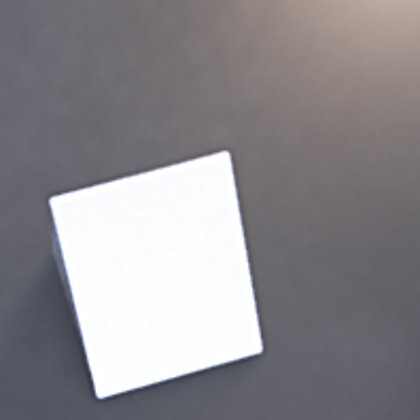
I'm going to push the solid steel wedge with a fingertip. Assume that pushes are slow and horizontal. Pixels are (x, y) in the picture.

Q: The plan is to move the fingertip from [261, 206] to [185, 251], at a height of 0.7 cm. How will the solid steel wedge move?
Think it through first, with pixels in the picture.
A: In the picture, it goes mostly left.
The center of mass is at [151, 265]. Projected to the push's height, it's at [149, 273].
The push's line passes through the center of mass.
Pushing left, through the center of mass, slides it with almost no turn.
Answer: It slides along with almost no turn.
